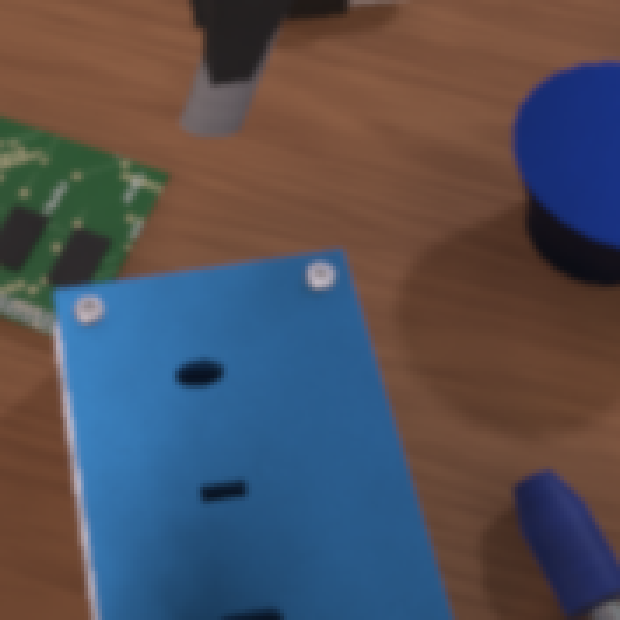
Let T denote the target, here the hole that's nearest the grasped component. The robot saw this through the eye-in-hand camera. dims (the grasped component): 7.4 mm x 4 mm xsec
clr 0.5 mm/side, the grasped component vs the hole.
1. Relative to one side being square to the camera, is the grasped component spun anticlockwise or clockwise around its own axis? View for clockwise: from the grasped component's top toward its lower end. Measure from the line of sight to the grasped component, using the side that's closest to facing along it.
anticlockwise
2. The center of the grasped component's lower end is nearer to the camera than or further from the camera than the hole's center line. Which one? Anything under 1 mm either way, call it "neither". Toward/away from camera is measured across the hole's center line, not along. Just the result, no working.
nearer
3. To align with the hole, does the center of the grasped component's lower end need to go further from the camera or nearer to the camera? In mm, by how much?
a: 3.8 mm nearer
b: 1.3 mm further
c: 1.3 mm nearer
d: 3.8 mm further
d
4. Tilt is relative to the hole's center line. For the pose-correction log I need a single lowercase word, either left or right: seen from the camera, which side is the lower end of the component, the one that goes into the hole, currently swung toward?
left
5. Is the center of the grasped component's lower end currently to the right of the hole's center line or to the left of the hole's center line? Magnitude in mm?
0.3 mm right
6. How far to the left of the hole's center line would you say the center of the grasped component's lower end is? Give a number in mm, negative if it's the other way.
-0.3
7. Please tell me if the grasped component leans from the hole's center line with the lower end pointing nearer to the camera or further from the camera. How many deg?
Can't tell exactly from this view: somewhere between 24° nearer and 4° further. I'd look again from closer, or from another side.
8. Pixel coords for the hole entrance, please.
(199, 373)
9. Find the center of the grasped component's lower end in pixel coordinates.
(211, 123)
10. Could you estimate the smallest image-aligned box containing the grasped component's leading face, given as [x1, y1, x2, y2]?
[180, 110, 241, 137]
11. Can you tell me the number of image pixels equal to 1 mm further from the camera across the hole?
5.4
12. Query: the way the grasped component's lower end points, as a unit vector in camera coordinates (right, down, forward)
[-0.21, 0.55, 0.81]
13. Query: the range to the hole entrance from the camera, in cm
20.0 cm
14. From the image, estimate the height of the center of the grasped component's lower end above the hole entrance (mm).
69.2
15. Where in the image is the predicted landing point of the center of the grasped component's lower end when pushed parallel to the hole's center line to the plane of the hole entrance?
(200, 394)
